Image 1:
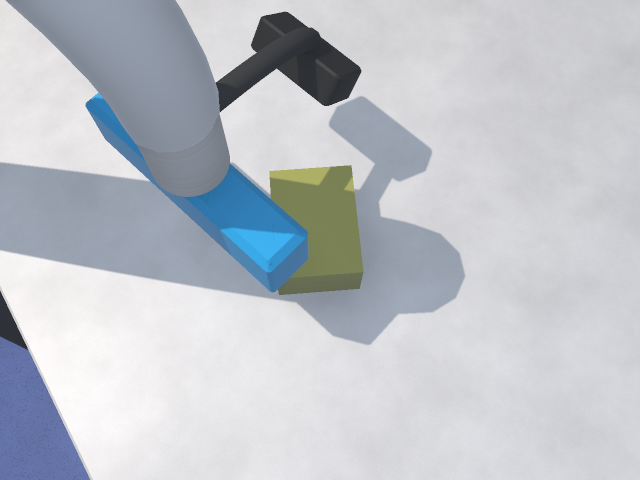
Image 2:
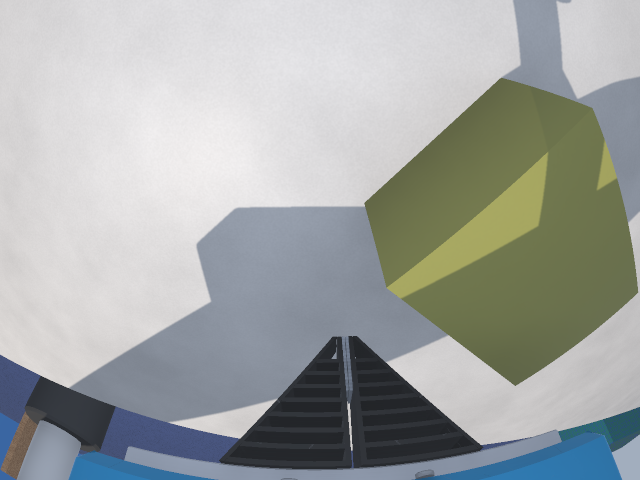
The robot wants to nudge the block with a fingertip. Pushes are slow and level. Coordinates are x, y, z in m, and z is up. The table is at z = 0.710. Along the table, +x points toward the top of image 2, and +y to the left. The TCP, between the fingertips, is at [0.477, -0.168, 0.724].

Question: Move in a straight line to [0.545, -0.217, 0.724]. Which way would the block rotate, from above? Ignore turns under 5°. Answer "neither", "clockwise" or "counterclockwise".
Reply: clockwise
